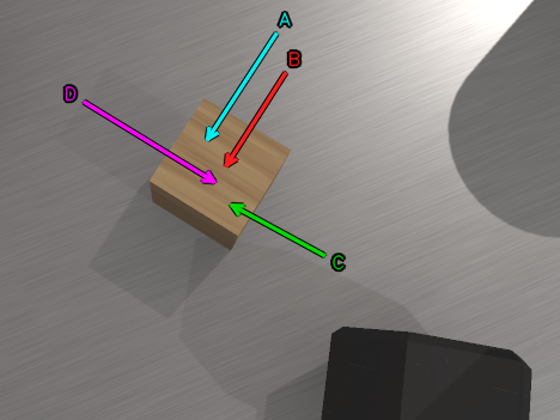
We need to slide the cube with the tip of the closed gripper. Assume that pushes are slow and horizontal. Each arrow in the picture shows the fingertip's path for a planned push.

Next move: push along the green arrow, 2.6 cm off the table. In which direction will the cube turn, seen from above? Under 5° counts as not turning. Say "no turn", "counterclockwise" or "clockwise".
clockwise
